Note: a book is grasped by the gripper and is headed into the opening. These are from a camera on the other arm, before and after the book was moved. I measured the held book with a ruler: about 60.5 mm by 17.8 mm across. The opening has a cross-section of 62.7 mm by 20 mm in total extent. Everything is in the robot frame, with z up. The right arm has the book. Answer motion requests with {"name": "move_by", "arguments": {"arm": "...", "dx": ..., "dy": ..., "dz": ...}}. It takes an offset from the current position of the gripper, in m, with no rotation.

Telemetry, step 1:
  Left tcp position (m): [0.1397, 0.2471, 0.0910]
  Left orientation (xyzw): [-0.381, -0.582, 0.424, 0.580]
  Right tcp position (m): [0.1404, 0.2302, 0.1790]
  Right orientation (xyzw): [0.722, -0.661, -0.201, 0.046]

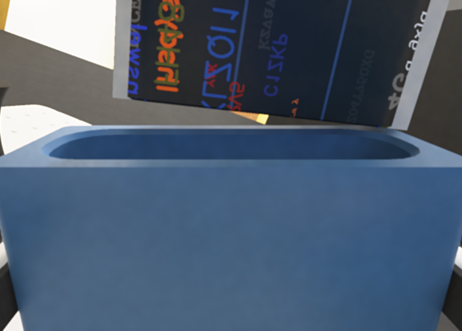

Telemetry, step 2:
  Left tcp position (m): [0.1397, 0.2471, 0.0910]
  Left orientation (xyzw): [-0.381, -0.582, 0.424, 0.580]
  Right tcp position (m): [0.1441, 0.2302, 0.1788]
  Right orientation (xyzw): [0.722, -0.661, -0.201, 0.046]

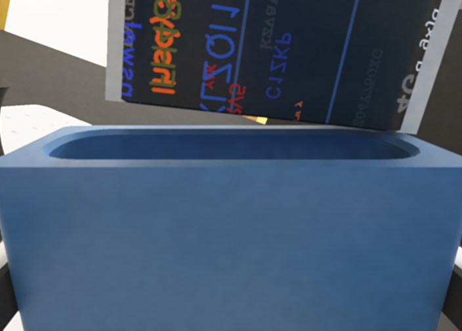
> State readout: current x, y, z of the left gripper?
[0.1397, 0.2471, 0.0910]
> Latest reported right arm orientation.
[0.722, -0.661, -0.201, 0.046]
